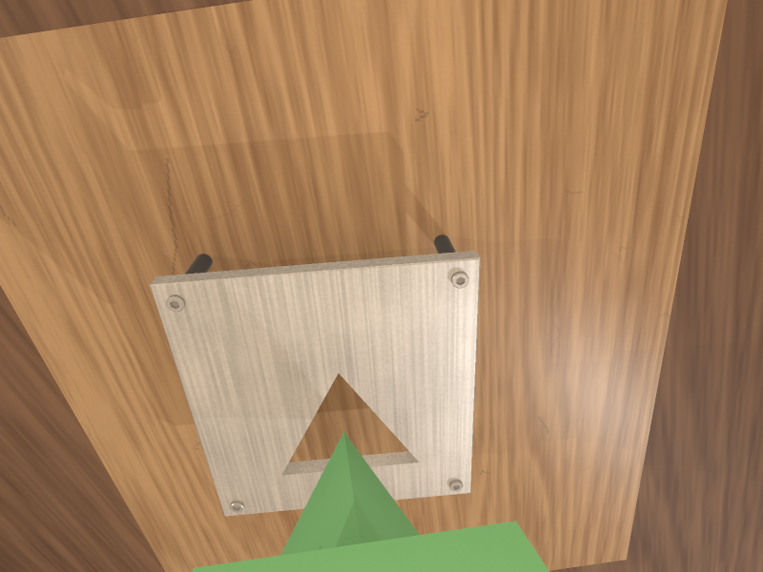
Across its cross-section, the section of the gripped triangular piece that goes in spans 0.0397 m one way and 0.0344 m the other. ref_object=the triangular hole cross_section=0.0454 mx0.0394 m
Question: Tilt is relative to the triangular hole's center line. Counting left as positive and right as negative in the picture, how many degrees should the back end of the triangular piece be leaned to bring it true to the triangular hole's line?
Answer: 4°
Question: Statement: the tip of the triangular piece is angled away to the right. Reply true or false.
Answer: false
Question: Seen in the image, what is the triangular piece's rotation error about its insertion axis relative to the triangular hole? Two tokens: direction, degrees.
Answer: clockwise 3
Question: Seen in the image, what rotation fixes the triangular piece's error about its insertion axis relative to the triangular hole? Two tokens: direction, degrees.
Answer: anticlockwise 3
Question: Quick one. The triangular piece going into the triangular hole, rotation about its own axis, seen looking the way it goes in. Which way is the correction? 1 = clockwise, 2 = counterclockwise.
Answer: 2
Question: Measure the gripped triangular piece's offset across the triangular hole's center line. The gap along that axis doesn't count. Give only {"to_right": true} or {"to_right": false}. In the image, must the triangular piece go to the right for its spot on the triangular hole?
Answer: {"to_right": false}
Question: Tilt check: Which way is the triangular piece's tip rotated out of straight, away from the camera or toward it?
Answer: The tip is rotated 18° away from the camera.
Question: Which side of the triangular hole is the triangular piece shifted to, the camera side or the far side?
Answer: The far side, 3.5 mm.
